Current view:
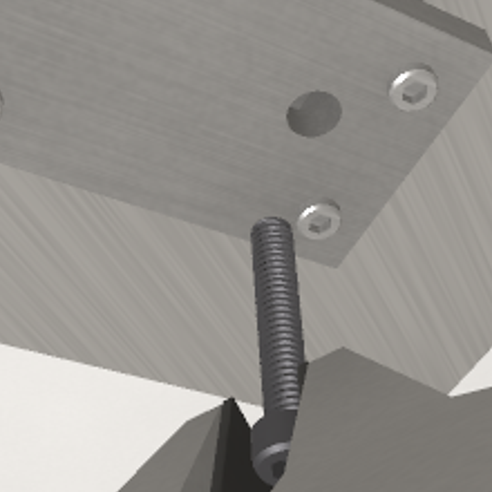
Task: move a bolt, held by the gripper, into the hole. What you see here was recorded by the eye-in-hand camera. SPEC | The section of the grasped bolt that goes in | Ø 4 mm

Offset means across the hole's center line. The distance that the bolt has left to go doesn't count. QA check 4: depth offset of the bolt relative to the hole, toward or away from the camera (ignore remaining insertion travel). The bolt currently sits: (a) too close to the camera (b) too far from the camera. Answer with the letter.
b

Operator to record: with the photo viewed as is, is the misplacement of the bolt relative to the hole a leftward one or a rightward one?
Leftward

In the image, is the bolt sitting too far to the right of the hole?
No

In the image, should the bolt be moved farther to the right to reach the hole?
Yes

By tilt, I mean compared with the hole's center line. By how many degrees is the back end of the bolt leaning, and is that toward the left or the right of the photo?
5°, toward the left.

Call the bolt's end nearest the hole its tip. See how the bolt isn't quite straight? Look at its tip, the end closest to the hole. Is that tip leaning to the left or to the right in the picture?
Right

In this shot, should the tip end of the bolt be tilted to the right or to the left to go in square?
It should be tilted to the left.
